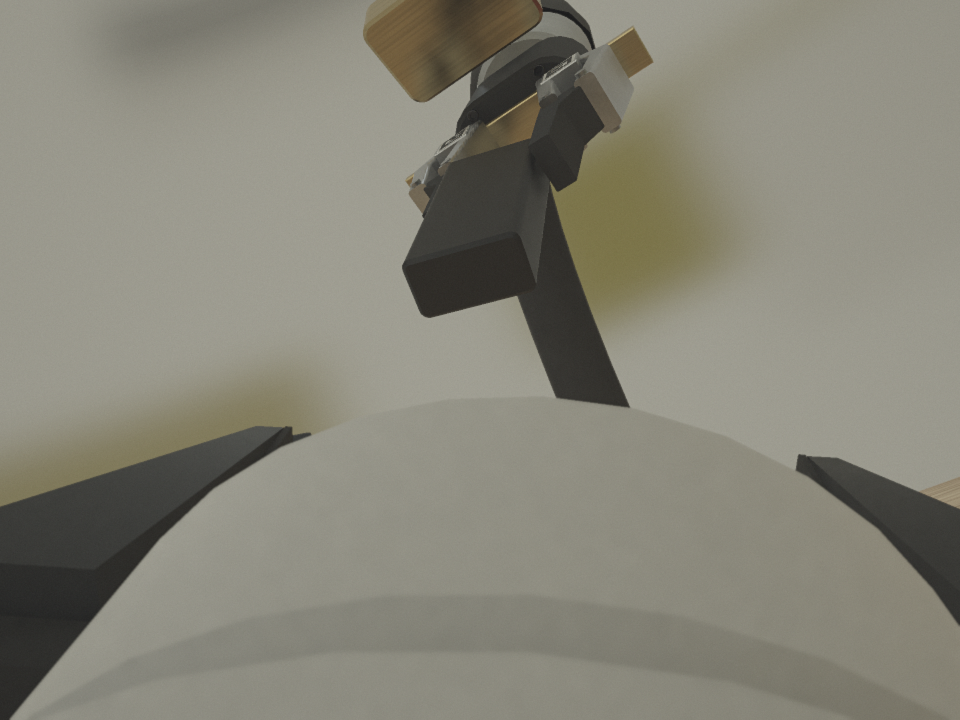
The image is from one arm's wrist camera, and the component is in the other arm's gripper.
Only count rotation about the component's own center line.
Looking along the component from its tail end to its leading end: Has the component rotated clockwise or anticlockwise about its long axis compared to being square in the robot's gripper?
Anticlockwise
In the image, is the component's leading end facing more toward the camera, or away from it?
Toward
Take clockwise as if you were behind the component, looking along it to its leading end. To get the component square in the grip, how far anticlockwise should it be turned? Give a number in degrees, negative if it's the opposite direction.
-16
